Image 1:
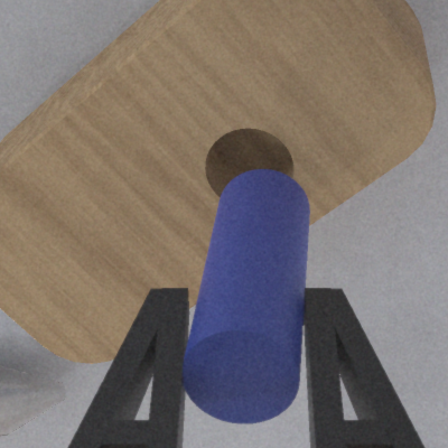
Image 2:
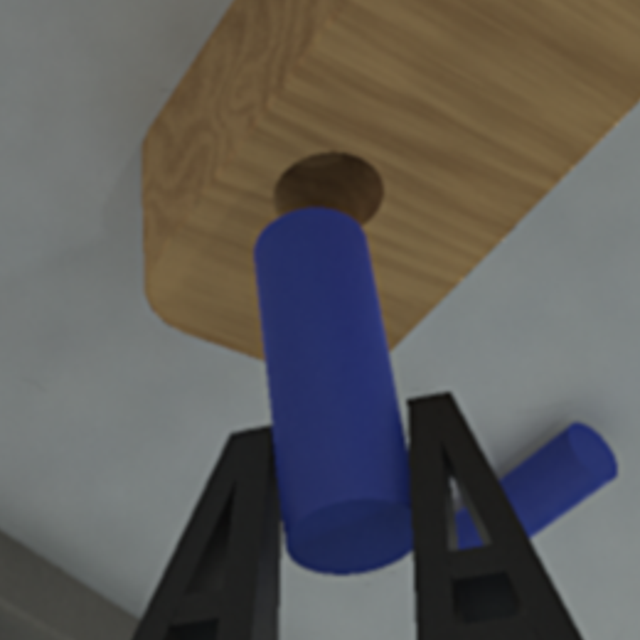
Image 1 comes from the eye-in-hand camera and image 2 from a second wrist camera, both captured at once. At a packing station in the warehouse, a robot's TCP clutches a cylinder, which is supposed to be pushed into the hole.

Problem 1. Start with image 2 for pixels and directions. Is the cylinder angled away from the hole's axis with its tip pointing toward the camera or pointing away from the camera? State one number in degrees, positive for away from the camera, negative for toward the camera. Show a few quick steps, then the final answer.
Tip at (310, 251)
30 mm back along its center line: (340, 446)
If it were straight, that would be at (340, 446)
The difference has a component of 0.1 px toward the camera
At about 5.57 px/mm, that's 0.1 / 5.57 = 0.0 mm
Its back end leans asin(0.0 / 30) = 0° that way
Final answer: 0
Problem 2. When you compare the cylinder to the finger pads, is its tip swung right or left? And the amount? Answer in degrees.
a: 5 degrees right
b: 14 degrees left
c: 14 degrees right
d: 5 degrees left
d
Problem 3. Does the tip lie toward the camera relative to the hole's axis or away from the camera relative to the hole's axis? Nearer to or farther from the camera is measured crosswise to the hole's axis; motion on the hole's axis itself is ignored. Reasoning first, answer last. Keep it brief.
Image 2: tip at (310, 251), hole at (328, 196)
Image 1: tip at (264, 210), hole at (249, 169)
Let g be the gap along the axis, d the offset away from image 2's camera, and s the offset to the right in image 2
s ≈ -3.3 mm
In image 2 it looks 6.2 mm out along the axis: 0.66 g + 0.75 d + 0.01 s = 6.2
In image 1 it looks 5.7 mm out along the axis: 0.45 g - 0.89 d + 0.01 s = 5.7
Solving: g = 10.6 mm, d = -1.1 mm
Final answer: toward
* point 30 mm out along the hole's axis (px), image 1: (232, 267)
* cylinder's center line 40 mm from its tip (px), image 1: (241, 369)
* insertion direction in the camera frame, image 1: [0.08, -0.54, 0.83]
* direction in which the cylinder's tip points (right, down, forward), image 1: [0.08, -0.54, 0.83]
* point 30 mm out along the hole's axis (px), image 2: (358, 373)
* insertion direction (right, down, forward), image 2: [-0.12, -0.78, 0.62]
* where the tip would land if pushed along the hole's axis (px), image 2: (302, 194)
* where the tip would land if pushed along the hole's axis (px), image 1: (268, 179)
